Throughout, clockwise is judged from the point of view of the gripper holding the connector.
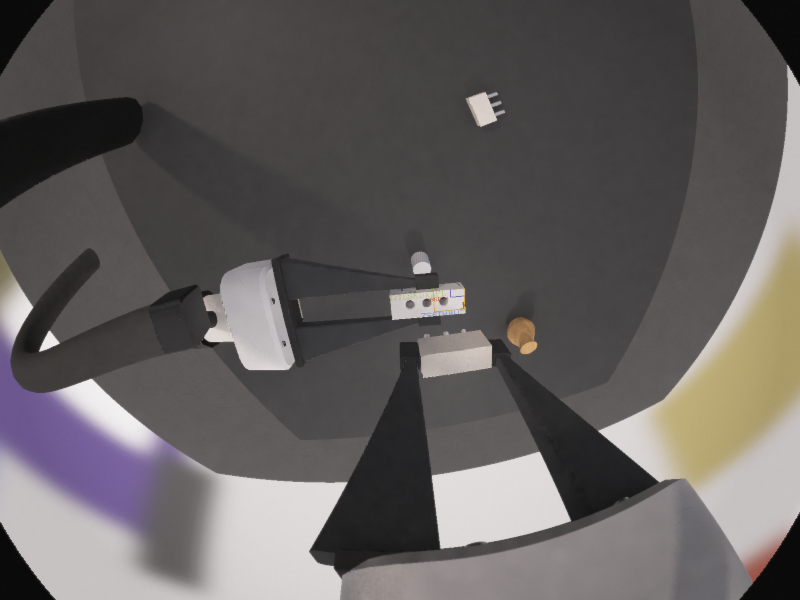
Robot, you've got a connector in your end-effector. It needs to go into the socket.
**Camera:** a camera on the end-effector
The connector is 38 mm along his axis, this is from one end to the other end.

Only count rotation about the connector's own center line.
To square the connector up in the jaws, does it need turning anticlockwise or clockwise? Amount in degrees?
clockwise, 7°
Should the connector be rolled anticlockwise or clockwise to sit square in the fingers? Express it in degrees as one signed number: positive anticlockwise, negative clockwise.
-7
